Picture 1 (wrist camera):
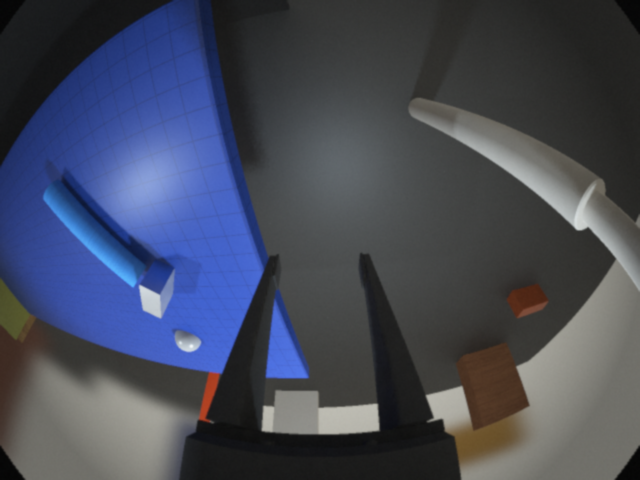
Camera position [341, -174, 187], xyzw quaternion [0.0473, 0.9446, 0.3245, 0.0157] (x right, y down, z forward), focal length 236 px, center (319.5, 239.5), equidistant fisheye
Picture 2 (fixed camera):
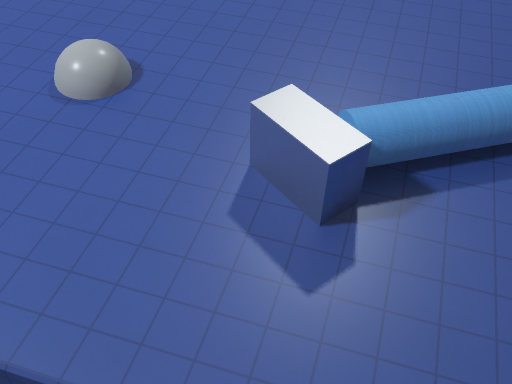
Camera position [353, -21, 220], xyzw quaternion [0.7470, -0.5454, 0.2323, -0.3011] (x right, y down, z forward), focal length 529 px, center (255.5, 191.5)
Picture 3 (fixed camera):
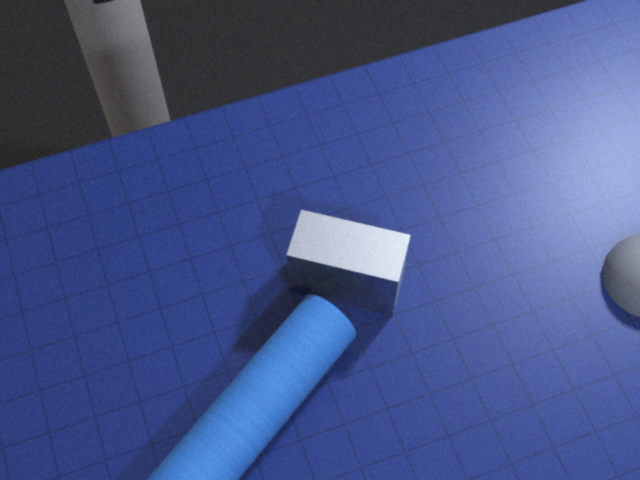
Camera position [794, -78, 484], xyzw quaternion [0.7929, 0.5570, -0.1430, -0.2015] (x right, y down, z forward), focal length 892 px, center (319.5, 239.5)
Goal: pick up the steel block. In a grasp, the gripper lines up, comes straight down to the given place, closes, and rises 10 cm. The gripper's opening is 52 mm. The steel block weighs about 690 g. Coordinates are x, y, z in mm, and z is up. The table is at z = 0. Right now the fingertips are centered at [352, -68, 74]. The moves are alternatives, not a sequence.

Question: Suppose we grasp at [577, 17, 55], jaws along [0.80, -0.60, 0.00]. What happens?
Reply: The fingers miss it, and close on air.

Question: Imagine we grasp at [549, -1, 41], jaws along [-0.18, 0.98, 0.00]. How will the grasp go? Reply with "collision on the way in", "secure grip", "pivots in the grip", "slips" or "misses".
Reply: slips

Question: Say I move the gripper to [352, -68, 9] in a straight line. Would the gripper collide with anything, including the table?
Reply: No.

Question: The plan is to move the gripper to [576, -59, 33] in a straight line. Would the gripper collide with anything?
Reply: No.

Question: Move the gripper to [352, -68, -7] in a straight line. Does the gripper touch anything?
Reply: Yes
